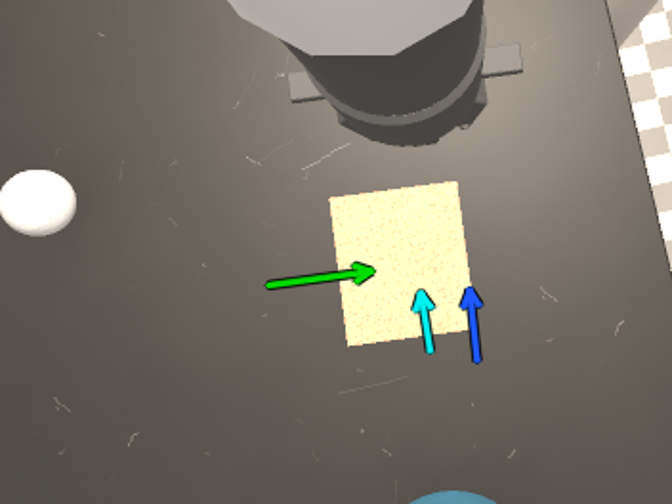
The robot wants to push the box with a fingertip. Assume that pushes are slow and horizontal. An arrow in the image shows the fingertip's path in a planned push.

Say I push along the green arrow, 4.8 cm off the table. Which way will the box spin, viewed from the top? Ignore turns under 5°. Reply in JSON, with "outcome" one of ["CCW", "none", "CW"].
{"outcome": "none"}
